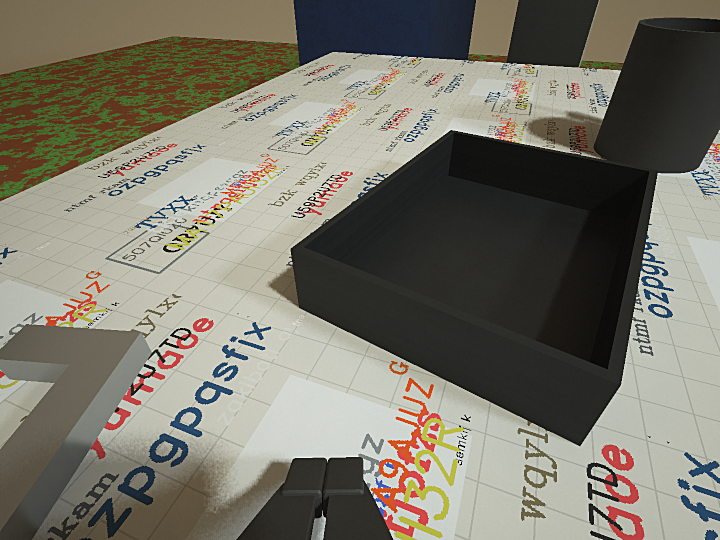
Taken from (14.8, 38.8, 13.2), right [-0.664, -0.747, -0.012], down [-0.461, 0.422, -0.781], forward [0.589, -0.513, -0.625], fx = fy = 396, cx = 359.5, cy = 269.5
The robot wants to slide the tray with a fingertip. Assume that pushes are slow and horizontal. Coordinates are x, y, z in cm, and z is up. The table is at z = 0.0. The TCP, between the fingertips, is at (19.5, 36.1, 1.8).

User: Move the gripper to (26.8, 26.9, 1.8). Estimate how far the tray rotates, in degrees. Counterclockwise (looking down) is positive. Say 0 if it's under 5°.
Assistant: -20

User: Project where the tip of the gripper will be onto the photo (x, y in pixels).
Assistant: (381, 239)

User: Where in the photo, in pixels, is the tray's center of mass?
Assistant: (490, 243)

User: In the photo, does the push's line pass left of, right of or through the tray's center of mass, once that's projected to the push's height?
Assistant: Left of it
